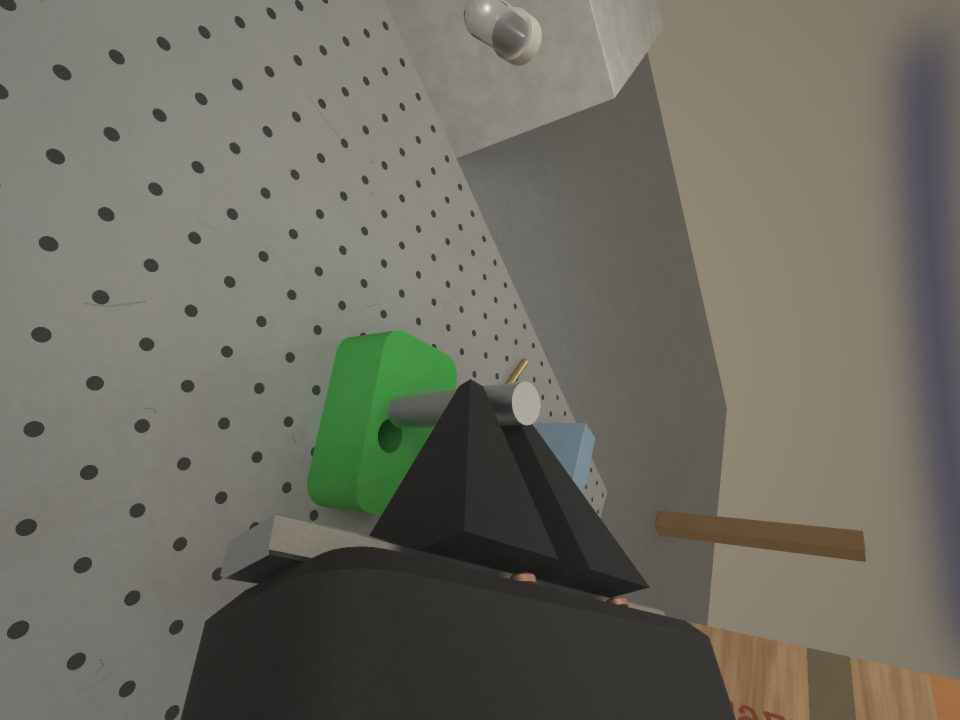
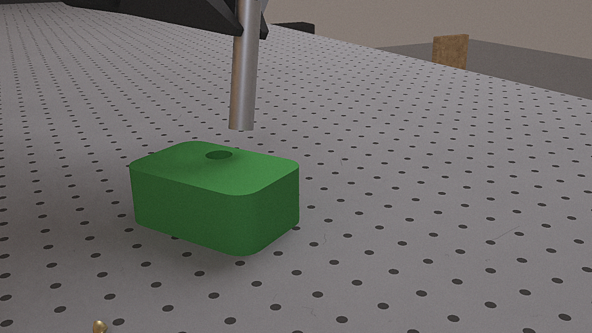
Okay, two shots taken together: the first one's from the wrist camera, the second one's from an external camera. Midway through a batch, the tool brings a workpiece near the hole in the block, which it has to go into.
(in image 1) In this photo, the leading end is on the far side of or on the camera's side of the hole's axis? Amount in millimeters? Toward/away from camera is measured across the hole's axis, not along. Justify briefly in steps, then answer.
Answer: Image 1: leading end at x=401, y=411, hole at x=390, y=435
Image 2: leading end at x=240, y=129, hole at x=218, y=154
Let g be the gap along the axis, d the offset away from image 1's camera, and s the offset downward in image 1
s ≈ -9.1 mm
In image 1 it looks 3.6 mm out along the axis: 0.71 g + 0.71 d + 0.02 s = 3.6
In image 2 it looks 11.6 mm out along the axis: 0.94 g - 0.29 d + 0.16 s = 11.6
Solving: g = 11.9 mm, d = -6.5 mm
Final answer: 6.5 mm to the camera's side

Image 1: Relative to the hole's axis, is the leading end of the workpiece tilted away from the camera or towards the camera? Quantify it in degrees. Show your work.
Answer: If it were straight, the workpiece would be seen about 46° from end-on
It's seen about 35° from end-on
Its tail end leans 46 - 35 = 11° towards the camera, so its leading end points away from the camera
Final answer: 11° away

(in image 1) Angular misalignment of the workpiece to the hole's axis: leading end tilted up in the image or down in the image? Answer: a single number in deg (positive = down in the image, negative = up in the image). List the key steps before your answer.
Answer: Leading end at x=401, y=411
50 mm back along its center line: x=503, y=404
If it were straight, that would be at x=523, y=409
The difference has a component of 3.4 px up in the image
At about 3.42 px/mm, that's 3.4 / 3.42 = 1.0 mm
Its tail end leans asin(1.0 / 50) = 1° that way, so its leading end points down in the image
Final answer: 1

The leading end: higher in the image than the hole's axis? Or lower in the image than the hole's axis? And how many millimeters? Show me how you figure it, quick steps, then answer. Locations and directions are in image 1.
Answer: Leading end at x=401, y=411, hole at x=390, y=435
Gap along the axis ≈ 11.8 mm
Pushed straight in, it lands at x=378, y=411
Its miss has a component of 24.3 px up in the image
Scale that way ≈ 2.68 px/mm
Offset = 24.3 / 2.68 = 9.1 mm
Final answer: 9.1 mm higher

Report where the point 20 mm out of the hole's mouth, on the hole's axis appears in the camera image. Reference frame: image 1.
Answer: x=430, y=436

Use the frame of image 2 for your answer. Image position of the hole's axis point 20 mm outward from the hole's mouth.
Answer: x=216, y=114

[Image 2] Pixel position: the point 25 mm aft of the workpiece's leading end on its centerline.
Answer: x=244, y=75

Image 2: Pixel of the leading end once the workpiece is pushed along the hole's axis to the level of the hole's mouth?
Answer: x=241, y=152
